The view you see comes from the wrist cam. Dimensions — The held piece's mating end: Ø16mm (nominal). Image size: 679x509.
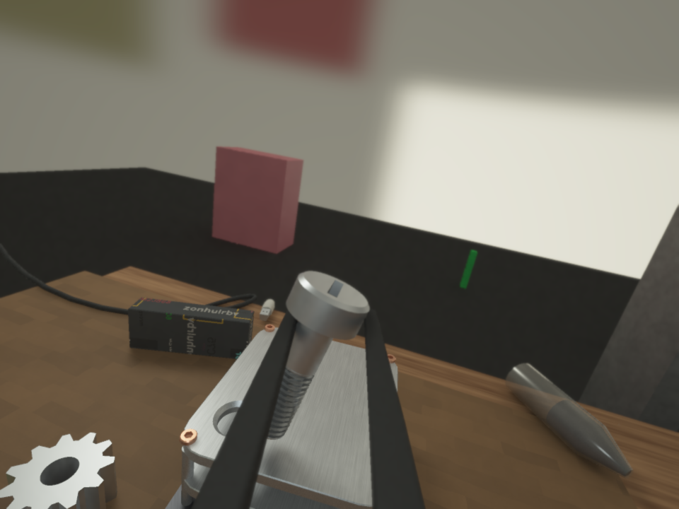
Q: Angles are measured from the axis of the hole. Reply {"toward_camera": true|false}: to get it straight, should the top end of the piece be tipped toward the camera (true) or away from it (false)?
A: {"toward_camera": true}
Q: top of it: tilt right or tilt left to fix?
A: left
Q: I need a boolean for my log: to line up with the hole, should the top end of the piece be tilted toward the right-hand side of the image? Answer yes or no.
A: no
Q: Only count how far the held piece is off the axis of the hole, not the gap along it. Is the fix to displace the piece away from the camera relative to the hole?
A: Yes
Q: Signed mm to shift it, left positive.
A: 14 mm
